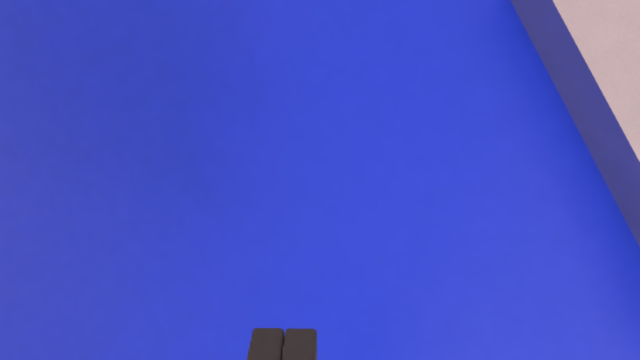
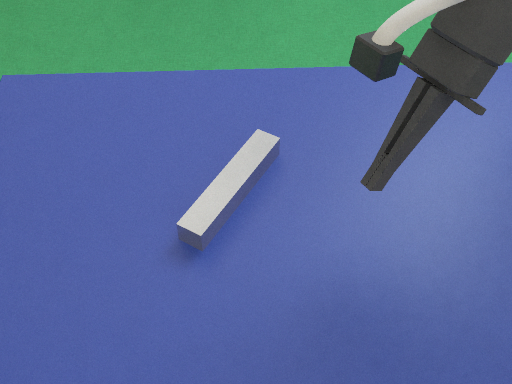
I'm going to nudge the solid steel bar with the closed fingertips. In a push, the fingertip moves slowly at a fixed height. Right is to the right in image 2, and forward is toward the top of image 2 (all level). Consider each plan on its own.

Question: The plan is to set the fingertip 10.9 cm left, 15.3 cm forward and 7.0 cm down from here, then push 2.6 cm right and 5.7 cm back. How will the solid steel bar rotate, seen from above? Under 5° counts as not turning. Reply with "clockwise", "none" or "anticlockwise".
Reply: clockwise

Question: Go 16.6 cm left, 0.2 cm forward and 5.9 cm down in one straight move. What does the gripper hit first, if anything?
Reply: The solid steel bar

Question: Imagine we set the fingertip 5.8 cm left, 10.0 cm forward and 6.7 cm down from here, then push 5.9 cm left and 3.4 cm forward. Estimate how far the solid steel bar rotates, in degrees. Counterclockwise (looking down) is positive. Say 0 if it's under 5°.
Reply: 31

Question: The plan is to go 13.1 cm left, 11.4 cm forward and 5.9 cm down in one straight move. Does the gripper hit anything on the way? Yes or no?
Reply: Yes

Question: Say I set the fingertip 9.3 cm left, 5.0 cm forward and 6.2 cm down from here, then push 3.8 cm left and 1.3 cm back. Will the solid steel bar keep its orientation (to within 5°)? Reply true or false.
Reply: false

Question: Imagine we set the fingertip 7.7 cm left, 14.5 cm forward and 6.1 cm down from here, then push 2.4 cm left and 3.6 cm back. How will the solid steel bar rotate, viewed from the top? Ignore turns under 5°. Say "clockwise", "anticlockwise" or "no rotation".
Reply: no rotation
